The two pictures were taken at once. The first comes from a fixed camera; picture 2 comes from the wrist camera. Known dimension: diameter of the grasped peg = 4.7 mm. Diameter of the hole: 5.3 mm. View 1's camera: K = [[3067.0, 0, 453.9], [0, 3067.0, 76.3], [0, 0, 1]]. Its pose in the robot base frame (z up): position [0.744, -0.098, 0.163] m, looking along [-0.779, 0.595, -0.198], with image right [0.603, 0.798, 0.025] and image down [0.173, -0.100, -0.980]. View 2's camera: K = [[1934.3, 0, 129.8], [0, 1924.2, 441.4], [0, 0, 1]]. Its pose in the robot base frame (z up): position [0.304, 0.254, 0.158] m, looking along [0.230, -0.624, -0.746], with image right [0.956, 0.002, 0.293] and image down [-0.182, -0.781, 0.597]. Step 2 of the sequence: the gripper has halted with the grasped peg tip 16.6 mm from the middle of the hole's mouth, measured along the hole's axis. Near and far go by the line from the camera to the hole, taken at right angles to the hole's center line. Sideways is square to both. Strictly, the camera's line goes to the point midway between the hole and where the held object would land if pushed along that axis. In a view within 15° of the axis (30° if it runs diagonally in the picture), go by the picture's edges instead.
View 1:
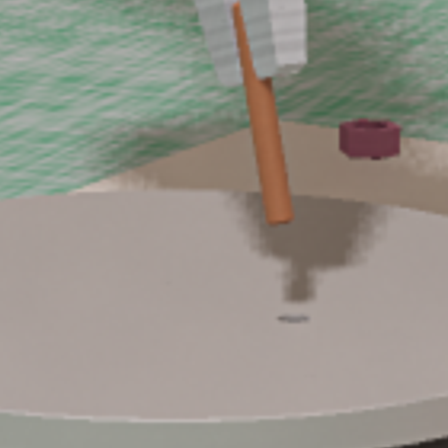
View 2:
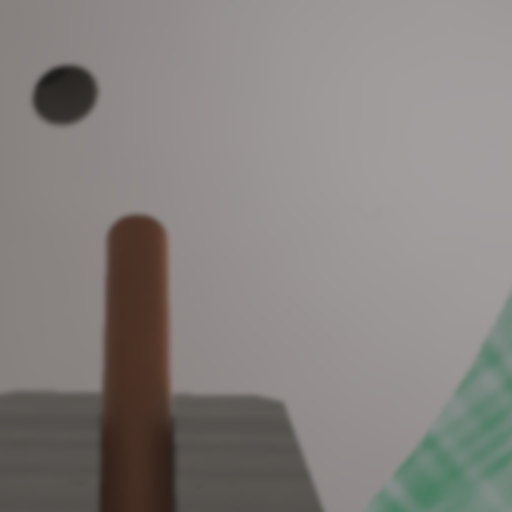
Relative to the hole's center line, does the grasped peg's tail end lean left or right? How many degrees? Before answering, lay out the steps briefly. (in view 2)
Tip at (137, 236)
30 mm back along its center line: (136, 493)
If it were straight, that would be at (275, 477)
The difference has a component of 128.3 px left
At about 15.63 px/mm, that's 128.3 / 15.63 = 8.2 mm
Its tail end leans asin(8.2 / 30) = 16° that way, so its tip points right
Answer: left, 16°

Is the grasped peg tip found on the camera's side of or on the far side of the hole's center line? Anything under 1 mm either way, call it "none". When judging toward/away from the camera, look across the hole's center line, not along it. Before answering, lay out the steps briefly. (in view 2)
View 2: tip at (137, 236), hole at (64, 95)
View 1: tip at (280, 224), hole at (293, 318)
Let g be the gap along the axis, d the offset away from view 2's camera, and s the offset to the right in view 2
s ≈ -0.6 mm
In view 2 it looks 11.8 mm out along the axis: 0.53 g + 0.85 d = 11.8
In view 1 it looks 15.2 mm out along the axis: 0.96 g - 0.24 d - 0.14 s = 15.2
Solving: g = 16.6 mm, d = 3.5 mm
Answer: far side
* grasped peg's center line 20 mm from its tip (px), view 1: (261, 103)
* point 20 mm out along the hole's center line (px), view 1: (295, 200)
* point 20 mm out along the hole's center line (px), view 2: (138, 221)
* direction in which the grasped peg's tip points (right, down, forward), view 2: [0.01, -0.63, 0.78]
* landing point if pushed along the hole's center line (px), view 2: (77, 131)
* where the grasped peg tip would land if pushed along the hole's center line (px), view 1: (279, 322)
